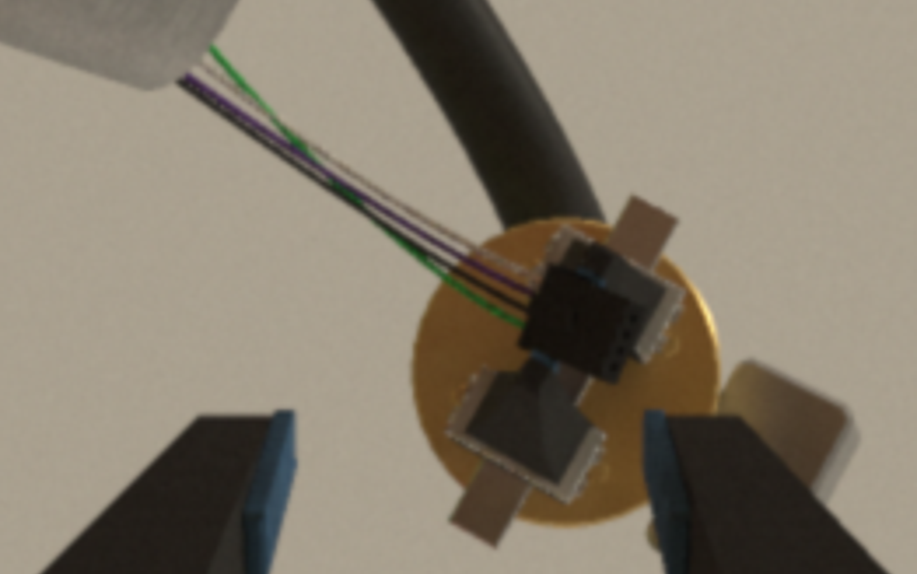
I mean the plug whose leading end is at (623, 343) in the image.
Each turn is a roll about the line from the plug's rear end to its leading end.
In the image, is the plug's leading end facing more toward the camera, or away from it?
Toward
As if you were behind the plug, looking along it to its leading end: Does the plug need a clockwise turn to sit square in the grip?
No
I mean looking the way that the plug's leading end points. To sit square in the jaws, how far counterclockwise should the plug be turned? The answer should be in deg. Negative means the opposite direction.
11
